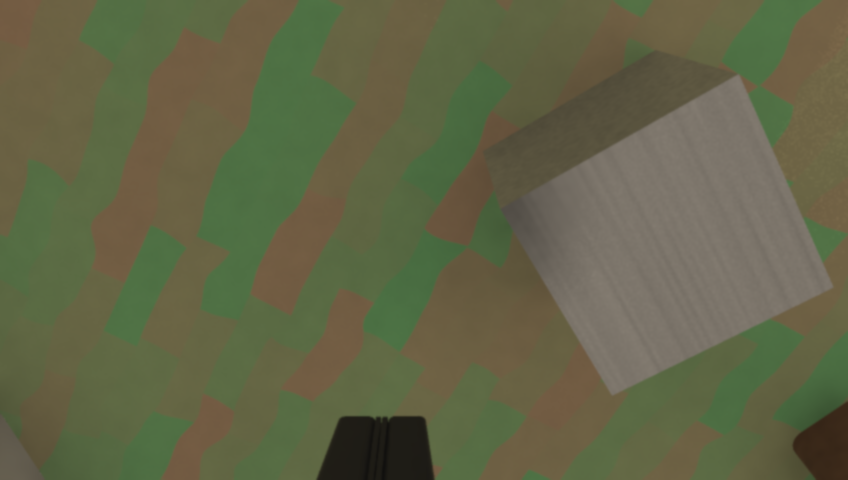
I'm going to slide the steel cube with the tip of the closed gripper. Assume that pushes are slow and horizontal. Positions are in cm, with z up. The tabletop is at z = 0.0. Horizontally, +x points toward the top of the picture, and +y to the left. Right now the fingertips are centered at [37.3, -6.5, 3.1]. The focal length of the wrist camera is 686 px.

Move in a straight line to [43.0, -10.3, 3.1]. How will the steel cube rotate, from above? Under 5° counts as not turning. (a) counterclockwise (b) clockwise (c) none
b
